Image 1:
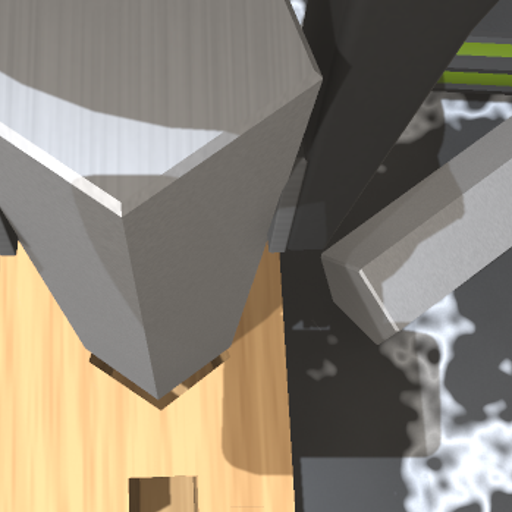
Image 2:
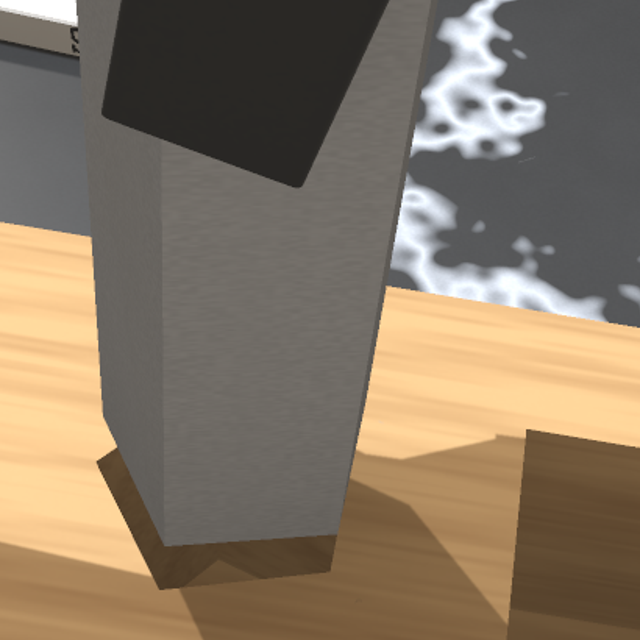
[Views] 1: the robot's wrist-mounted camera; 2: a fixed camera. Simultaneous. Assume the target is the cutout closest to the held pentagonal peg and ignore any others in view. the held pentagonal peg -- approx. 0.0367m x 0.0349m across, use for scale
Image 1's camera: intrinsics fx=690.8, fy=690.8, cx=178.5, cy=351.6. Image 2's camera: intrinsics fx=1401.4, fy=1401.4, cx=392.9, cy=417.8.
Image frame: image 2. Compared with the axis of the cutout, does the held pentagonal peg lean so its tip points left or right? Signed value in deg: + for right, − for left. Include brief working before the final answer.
Tip at (240, 447)
30 mm back along its center line: (250, 302)
If it were straight, that would be at (243, 301)
The difference has a component of 7.1 px right
At about 8.31 px/mm, that's 7.1 / 8.31 = 0.9 mm
Its tail end leans asin(0.9 / 30) = 2° that way, so its tip points left
Answer: -2
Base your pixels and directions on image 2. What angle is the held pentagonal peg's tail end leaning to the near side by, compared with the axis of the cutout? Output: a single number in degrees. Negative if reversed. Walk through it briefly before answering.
Tip at (240, 447)
30 mm back along its center line: (250, 302)
If it were straight, that would be at (243, 301)
The difference has a component of 1.3 px to the near side
At about 6.16 px/mm, that's 1.3 / 6.16 = 0.2 mm
Its tail end leans asin(0.2 / 30) = 0° that way
Answer: 0
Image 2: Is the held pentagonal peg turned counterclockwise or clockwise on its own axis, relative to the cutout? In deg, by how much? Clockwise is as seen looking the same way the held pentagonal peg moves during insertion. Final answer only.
1 degree clockwise
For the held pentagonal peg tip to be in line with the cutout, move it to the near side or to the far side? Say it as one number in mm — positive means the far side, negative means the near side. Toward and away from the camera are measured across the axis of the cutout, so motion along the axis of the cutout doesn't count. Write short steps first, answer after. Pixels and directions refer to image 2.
Tip at (240, 447), cutout at (232, 484)
Gap along the axis ≈ 9.4 mm
Pushed straight in, it lands at (239, 485)
Its miss has a component of 1.3 px to the near side
Scale that way ≈ 5.75 px/mm
Offset = 1.3 / 5.75 = 0.2 mm
Answer: 0.2
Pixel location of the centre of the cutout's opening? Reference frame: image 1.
(158, 336)
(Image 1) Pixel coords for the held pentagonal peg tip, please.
(157, 325)
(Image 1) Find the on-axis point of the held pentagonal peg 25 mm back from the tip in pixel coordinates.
(154, 297)
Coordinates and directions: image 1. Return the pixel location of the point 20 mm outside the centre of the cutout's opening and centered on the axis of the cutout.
(156, 320)
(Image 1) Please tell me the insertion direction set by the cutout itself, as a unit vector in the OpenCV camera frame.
[0.00, 0.18, 0.98]
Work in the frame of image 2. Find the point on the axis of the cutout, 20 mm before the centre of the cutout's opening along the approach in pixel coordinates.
(233, 398)
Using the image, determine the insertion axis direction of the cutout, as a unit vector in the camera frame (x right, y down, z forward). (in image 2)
[-0.10, 0.61, 0.79]
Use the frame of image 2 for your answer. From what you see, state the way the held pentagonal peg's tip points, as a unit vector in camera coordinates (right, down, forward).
[-0.12, 0.60, 0.79]
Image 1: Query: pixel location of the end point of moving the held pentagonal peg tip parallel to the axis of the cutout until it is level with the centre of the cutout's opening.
(158, 332)
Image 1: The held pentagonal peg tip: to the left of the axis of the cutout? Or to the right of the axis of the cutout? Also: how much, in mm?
0.0 mm
